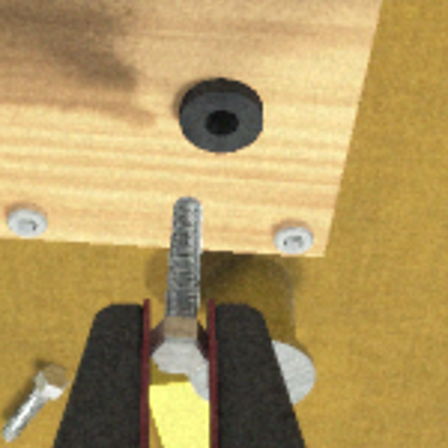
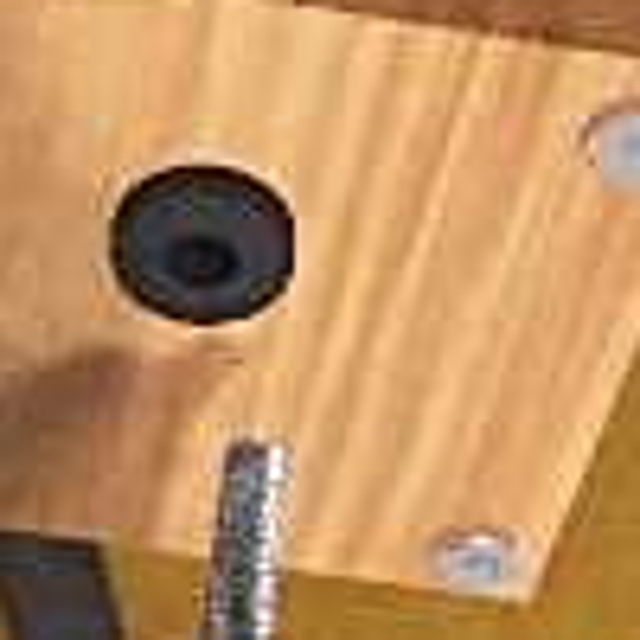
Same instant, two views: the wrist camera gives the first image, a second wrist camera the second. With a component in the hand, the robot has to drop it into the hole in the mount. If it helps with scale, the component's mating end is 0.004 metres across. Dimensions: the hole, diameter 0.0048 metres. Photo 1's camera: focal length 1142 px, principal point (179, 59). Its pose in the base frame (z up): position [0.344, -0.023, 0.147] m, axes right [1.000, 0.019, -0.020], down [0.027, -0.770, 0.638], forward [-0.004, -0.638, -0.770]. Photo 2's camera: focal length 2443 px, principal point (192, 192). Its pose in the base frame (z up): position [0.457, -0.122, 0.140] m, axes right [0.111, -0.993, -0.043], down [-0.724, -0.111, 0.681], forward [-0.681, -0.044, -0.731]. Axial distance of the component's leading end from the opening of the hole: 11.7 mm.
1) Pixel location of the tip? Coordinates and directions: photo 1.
(188, 206)

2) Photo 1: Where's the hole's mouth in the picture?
(221, 123)

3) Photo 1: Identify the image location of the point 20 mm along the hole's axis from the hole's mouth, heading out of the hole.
(222, 232)

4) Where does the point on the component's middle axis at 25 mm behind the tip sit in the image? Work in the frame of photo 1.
(178, 357)

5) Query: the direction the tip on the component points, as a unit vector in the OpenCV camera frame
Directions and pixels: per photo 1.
[0.05, -0.59, 0.81]

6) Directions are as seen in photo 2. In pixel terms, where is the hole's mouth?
(202, 261)

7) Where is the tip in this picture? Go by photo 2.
(256, 455)

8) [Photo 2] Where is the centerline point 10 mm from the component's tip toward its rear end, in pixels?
(240, 589)

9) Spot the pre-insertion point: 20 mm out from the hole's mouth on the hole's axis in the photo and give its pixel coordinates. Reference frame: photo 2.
(187, 508)

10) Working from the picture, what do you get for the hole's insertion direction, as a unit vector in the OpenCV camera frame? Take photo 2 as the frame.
[0.04, -0.68, 0.73]

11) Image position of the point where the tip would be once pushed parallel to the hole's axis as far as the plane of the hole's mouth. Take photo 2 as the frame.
(260, 317)

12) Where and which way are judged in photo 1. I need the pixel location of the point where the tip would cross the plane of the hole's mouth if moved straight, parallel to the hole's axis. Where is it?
(189, 144)

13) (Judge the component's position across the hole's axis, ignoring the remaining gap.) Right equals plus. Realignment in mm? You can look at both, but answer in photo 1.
4.5 mm

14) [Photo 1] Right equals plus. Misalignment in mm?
-4.5 mm

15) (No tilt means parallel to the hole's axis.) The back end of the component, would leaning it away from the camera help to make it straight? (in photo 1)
Yes

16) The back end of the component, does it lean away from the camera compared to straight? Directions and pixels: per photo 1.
No

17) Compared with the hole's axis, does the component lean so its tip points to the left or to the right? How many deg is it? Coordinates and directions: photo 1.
right, 2°

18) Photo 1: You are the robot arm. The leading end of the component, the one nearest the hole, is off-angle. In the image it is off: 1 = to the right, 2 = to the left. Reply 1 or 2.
1

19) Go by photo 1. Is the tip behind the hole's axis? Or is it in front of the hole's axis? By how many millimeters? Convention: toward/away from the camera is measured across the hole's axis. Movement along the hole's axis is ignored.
behind, 4.1 mm

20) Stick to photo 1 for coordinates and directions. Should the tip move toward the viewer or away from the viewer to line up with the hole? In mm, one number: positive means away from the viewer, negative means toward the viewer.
-4.1
